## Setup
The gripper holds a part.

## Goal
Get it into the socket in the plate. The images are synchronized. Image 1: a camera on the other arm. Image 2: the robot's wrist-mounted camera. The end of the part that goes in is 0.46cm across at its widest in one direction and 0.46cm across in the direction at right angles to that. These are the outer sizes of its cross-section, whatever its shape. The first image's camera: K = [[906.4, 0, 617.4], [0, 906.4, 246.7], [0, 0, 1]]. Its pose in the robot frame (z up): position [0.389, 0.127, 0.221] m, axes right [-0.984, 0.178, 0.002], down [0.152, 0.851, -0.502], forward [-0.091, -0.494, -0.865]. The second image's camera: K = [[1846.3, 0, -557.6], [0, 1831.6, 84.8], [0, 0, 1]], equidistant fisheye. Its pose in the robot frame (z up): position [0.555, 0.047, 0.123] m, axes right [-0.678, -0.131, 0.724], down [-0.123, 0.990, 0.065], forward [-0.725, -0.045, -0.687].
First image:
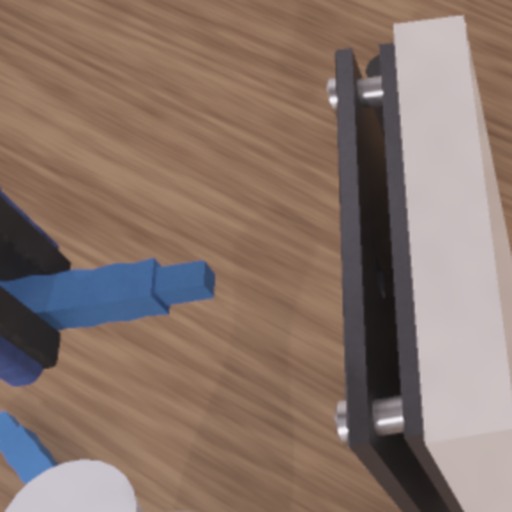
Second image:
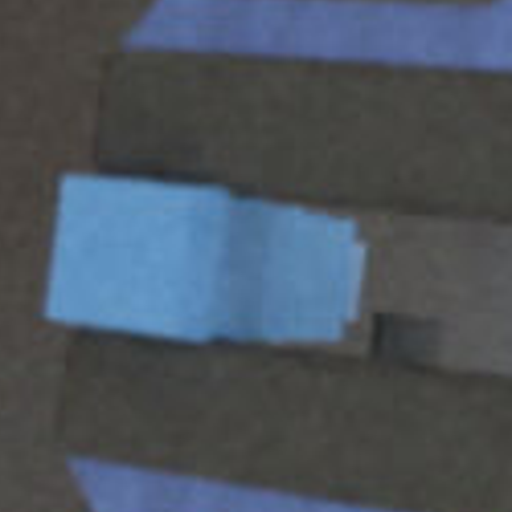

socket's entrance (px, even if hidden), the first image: (361, 280)
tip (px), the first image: (209, 279)
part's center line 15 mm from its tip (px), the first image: (113, 293)
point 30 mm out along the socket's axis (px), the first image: (170, 310)
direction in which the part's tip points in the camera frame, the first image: [0.98, -0.15, 0.09]
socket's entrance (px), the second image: (403, 351)
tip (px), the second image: (326, 278)
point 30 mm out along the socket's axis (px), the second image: (291, 354)
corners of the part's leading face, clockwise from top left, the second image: (296, 237), (366, 245), (356, 320), (286, 311)
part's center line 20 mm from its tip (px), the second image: (226, 266)
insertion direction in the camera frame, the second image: [0.68, 0.12, 0.73]
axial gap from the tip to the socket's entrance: 24 mm
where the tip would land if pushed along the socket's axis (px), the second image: (410, 288)
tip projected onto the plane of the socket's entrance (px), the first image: (360, 256)

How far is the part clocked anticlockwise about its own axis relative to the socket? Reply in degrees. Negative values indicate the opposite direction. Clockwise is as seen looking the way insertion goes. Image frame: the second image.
0

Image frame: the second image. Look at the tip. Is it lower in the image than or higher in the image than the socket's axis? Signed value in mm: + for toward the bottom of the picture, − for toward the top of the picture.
-5

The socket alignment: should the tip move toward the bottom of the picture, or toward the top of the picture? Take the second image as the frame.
down

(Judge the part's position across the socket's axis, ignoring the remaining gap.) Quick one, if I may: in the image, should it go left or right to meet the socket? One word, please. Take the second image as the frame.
left

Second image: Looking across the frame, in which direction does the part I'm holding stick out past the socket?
To the right.
